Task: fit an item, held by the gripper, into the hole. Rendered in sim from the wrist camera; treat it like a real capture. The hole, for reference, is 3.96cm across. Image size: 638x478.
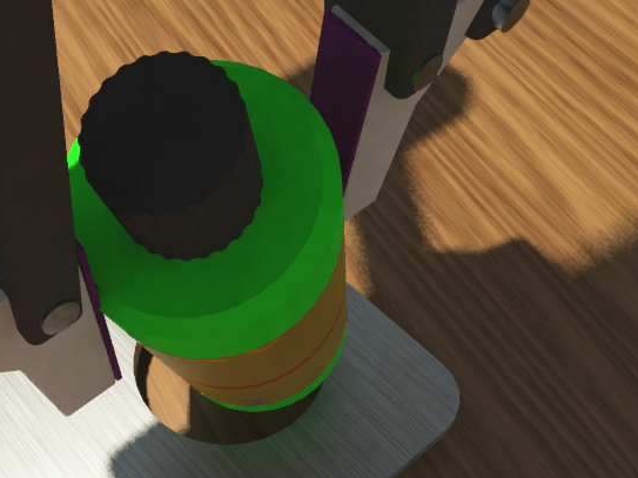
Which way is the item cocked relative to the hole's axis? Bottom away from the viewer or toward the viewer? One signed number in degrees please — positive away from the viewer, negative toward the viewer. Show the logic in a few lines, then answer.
Bottom at (257, 326)
50 mm back along its center line: (204, 219)
If it were straight, that would be at (250, 112)
The difference has a component of 86.0 px toward the viewer
At about 5.76 px/mm, that's 86.0 / 5.76 = 14.9 mm
Its back end leans asin(14.9 / 50) = 17° that way, so its bottom points away from the viewer
So: 17

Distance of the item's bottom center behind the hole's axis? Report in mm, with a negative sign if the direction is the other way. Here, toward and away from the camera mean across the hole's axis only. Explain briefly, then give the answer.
Bottom at (257, 326), hole at (229, 356)
Gap along the axis ≈ 7.3 mm
Pushed straight in, it lands at (258, 346)
Its miss has a component of 7.9 px away from the viewer
Scale that way ≈ 4.19 px/mm
Offset = 7.9 / 4.19 = 1.9 mm
So: 1.9

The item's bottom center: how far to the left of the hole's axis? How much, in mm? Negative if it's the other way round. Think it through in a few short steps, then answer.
Bottom at (257, 326), hole at (229, 356)
Gap along the axis ≈ 7.3 mm
Pushed straight in, it lands at (258, 346)
Its miss has a component of 29.8 px to the right
Scale that way ≈ 4.91 px/mm
Offset = 29.8 / 4.91 = 6.1 mm
So: -6.1

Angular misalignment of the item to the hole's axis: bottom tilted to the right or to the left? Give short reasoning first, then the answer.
Bottom at (257, 326)
50 mm back along its center line: (204, 219)
If it were straight, that would be at (250, 112)
The difference has a component of 53.3 px to the left
At about 7.8 px/mm, that's 53.3 / 7.8 = 6.8 mm
Its back end leans asin(6.8 / 50) = 8° that way, so its bottom points to the right
So: Right
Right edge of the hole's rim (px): (326, 348)
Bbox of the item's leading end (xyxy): [182, 252, 336, 402]
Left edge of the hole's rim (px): (133, 363)
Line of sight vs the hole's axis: 31°
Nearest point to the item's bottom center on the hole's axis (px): (227, 336)
